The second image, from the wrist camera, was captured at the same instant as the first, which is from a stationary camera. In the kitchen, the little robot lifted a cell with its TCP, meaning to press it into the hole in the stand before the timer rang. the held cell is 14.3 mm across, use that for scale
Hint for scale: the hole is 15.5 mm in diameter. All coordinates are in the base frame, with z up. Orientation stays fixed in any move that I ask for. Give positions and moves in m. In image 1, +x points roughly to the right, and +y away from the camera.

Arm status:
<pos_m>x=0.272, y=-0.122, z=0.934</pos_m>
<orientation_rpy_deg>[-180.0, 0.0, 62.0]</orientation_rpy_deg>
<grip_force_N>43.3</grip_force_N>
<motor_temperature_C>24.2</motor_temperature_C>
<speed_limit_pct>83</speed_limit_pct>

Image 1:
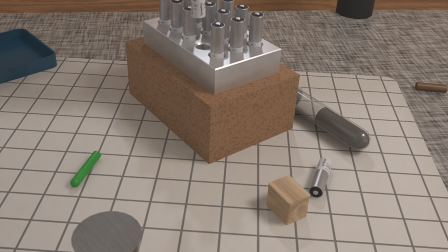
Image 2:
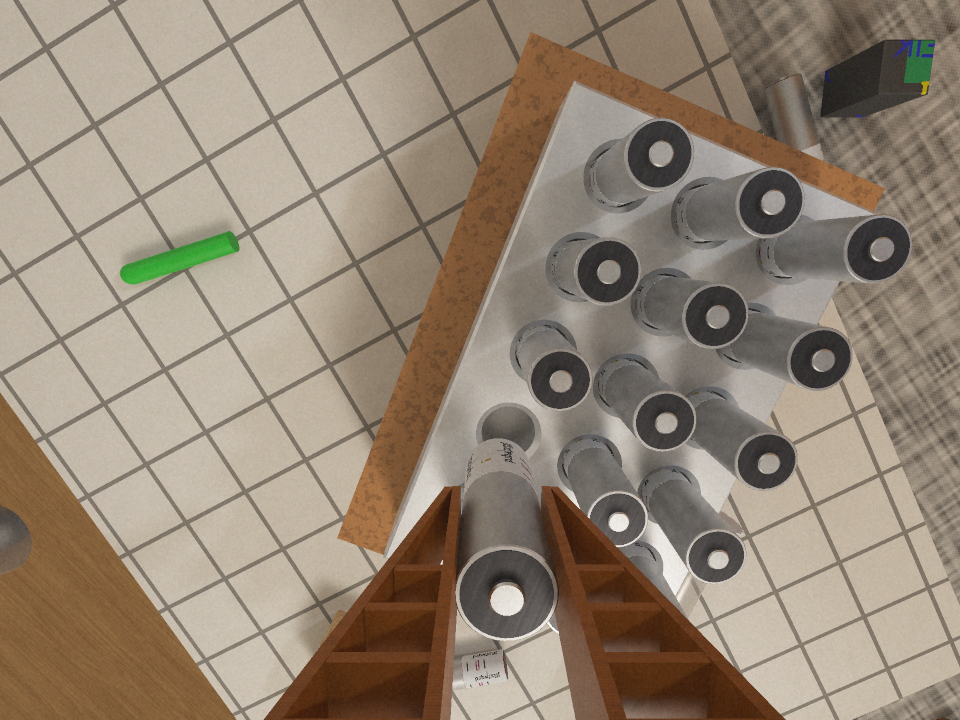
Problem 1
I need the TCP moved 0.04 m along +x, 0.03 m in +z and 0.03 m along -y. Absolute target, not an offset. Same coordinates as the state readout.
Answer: x=0.312, y=-0.152, z=0.964

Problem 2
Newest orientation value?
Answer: [-180.0, 0.0, 62.0]
